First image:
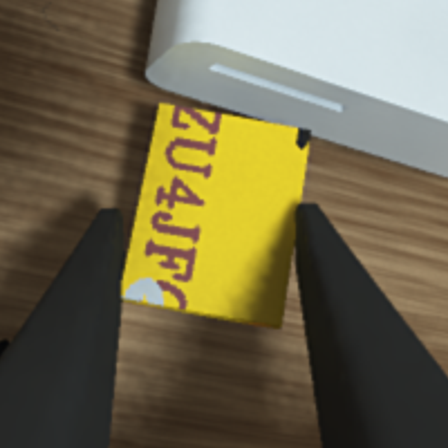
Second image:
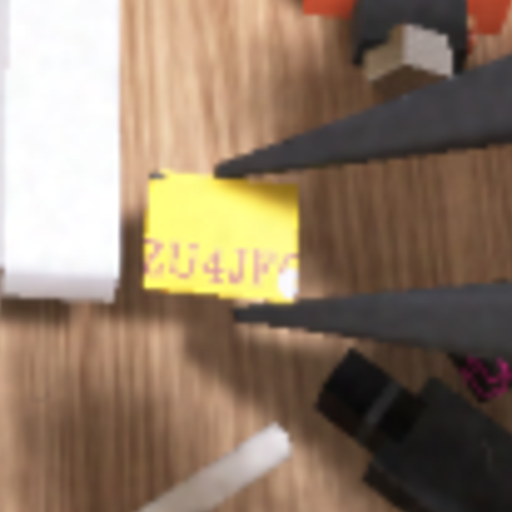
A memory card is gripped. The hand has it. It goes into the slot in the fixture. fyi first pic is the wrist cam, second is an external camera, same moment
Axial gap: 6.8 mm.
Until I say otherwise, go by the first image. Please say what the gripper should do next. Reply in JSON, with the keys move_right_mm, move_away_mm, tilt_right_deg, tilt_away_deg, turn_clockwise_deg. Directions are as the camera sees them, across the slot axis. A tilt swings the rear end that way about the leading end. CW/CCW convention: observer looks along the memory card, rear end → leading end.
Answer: {"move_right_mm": 6.6, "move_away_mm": 1.6, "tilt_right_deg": 2, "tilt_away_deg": 3, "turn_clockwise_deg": 23}
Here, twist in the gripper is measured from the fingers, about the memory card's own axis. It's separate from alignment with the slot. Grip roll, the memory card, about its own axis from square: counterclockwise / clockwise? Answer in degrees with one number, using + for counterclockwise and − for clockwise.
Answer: -4
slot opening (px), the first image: [280, 88]
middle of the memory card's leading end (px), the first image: [235, 118]
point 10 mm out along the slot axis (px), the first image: [273, 146]
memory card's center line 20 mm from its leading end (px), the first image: [213, 237]
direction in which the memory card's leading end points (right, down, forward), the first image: [0.17, -0.91, 0.38]
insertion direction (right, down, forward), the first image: [0.13, -0.94, 0.33]
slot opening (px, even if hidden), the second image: [115, 195]
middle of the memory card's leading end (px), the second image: [146, 228]
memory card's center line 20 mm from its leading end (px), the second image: [239, 237]
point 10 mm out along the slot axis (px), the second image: [161, 198]
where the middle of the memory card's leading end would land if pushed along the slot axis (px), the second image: [115, 227]
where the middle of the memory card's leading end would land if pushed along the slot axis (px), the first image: [240, 79]
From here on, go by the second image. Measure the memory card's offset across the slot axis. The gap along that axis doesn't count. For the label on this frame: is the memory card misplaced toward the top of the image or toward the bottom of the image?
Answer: Bottom
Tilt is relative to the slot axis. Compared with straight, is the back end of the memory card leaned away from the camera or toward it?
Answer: Toward the camera
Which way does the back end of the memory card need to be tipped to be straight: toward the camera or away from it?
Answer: The back end needs to be tipped away from the camera.
